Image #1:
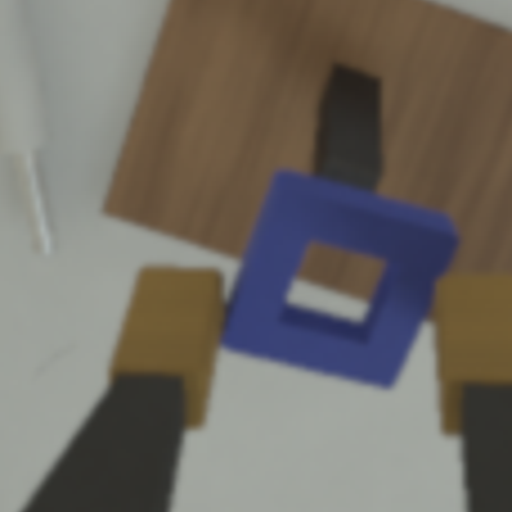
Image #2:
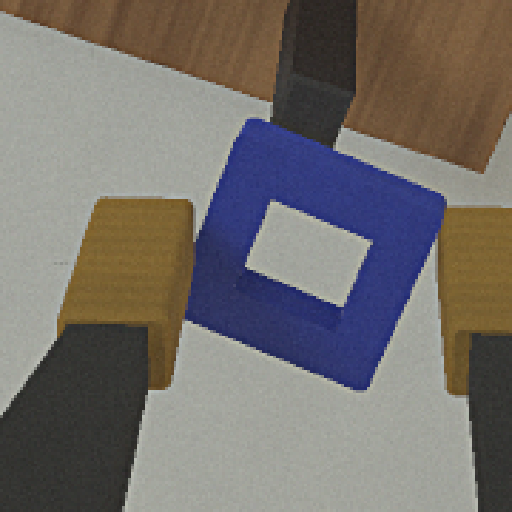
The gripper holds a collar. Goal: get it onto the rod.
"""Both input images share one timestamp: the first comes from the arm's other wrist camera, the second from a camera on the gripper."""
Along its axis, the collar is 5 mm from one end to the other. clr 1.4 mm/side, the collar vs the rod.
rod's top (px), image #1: [345, 193]
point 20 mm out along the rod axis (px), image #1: [342, 270]
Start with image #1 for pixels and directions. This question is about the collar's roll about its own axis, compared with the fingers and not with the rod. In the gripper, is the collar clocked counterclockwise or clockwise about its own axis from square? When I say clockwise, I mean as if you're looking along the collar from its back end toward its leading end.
clockwise
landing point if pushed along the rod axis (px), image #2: [319, 132]
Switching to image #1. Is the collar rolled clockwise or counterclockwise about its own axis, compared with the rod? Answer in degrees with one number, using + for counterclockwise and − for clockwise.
0
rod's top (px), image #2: [311, 113]
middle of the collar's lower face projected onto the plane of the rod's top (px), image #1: [339, 177]
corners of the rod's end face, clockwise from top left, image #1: [330, 164], [376, 180], [359, 221], [314, 206]
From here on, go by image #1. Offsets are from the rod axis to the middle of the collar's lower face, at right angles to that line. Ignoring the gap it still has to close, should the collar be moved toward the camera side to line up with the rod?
No
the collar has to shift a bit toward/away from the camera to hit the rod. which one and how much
away, 2.1 mm
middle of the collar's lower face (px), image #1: [334, 270]
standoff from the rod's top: 24.0 mm
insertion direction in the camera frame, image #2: [0.00, -0.37, 0.93]
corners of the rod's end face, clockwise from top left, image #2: [295, 81], [347, 99], [328, 146], [276, 128]
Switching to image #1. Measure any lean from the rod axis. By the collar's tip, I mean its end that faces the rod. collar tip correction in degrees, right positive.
8
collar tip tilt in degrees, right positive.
-8
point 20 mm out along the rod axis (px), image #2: [305, 203]
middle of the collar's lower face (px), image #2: [311, 243]
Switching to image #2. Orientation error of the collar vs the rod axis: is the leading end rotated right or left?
right
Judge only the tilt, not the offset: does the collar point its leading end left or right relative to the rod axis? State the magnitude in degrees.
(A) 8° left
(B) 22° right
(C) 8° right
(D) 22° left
C
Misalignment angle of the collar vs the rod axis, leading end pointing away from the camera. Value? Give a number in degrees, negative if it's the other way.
2
